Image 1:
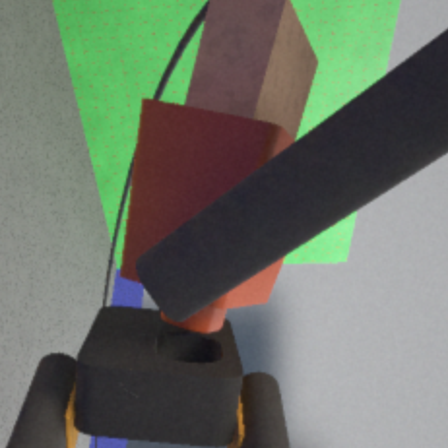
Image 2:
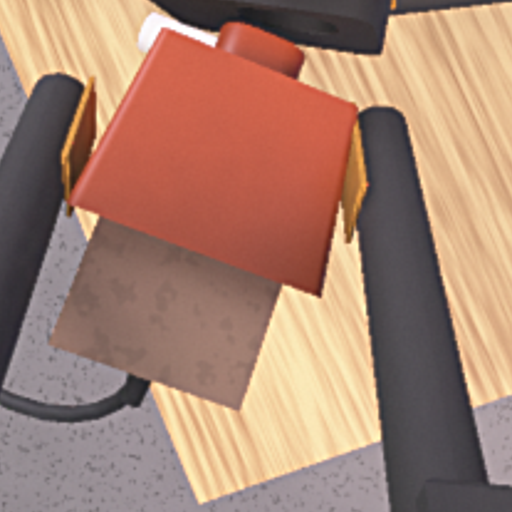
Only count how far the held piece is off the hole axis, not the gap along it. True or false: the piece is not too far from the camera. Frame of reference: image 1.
False
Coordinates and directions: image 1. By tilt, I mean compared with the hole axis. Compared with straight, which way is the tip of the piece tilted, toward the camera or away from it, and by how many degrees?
Toward the camera, 7°
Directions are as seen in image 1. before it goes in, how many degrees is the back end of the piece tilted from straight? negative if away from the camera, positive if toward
-7°
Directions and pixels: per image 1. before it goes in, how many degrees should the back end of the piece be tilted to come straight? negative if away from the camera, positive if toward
+7°
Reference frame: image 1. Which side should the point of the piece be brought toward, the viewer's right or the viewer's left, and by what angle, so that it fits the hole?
The viewer's right, 9°
